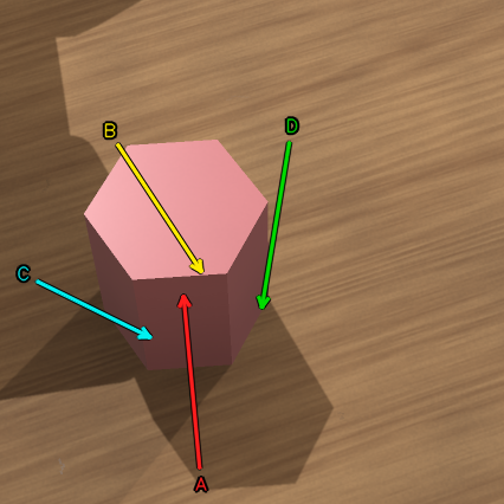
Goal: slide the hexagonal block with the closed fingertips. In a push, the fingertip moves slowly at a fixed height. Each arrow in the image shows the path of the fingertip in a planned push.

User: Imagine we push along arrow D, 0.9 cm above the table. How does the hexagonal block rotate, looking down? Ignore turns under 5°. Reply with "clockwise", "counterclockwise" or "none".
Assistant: clockwise
